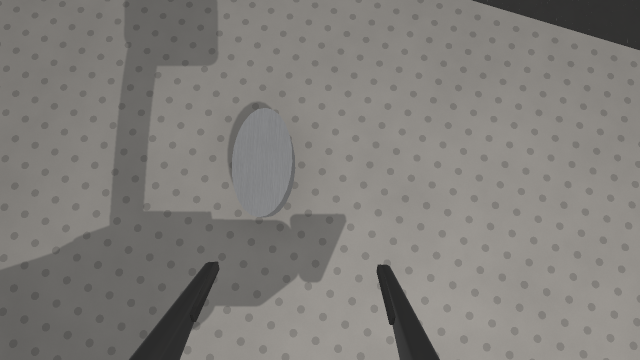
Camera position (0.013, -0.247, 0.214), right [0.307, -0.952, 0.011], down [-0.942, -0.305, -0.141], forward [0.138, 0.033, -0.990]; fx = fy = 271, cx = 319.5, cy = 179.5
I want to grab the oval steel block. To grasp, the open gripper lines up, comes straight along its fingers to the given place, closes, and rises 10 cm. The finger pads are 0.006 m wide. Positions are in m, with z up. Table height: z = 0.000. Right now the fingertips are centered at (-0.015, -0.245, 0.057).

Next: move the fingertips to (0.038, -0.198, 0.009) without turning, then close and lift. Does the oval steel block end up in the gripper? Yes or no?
Yes

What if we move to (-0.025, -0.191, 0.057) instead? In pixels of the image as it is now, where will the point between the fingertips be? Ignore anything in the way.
(201, 252)

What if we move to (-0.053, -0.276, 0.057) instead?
(330, 354)

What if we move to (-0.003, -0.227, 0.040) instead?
(278, 232)

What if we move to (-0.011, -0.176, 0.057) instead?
(186, 220)

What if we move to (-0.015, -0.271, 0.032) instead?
(338, 272)

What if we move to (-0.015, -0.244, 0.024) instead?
(300, 257)

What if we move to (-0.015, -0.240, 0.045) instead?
(291, 260)

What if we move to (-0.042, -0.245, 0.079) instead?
(276, 331)
